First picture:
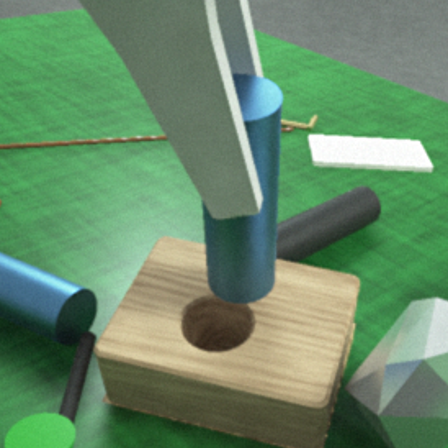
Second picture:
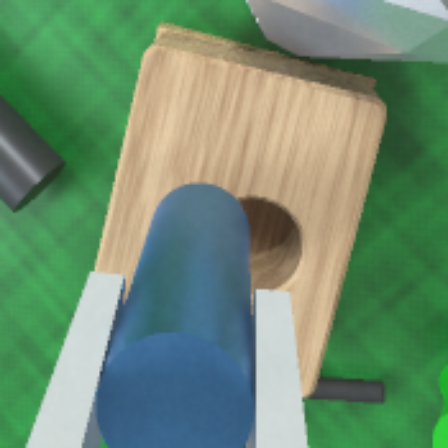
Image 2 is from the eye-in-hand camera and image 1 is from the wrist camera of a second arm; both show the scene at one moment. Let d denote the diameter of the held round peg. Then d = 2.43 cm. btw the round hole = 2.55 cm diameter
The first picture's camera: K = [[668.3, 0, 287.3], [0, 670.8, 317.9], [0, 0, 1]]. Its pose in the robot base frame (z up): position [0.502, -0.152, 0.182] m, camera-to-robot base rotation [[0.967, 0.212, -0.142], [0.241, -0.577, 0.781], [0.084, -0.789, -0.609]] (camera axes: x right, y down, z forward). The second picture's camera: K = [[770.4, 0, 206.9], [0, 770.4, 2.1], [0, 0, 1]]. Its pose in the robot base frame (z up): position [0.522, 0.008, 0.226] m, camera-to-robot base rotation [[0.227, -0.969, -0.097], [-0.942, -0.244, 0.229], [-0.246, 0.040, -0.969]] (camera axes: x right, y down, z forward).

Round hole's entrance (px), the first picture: x=216, y=322
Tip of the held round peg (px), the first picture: x=241, y=278
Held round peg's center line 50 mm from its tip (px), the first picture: x=239, y=163
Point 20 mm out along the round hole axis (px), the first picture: x=214, y=282
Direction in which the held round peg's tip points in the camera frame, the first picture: [-0.04, 0.65, 0.76]
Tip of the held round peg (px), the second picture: x=199, y=230
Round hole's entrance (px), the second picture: x=253, y=248
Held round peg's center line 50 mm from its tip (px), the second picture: x=185, y=334
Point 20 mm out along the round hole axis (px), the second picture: x=252, y=283
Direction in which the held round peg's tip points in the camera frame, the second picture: [0.04, -0.08, 1.00]
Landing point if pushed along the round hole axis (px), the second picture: x=202, y=217
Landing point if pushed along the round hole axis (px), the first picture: x=241, y=296
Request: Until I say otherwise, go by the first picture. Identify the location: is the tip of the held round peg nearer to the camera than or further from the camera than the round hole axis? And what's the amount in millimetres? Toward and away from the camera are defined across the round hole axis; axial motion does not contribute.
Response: Further, 12 mm
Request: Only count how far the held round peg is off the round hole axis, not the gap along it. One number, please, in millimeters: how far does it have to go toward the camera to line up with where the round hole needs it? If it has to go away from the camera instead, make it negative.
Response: +12 mm
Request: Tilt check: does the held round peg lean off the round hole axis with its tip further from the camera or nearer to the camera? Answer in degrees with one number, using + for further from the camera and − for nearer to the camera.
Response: 1
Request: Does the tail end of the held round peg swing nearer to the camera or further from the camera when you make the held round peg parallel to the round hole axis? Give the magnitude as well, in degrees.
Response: Further, 1°
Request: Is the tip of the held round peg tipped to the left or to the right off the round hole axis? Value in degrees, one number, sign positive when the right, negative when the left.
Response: 0
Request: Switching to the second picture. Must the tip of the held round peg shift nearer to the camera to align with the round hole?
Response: No
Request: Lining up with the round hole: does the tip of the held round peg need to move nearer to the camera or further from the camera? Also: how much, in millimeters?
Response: Further, 7 mm
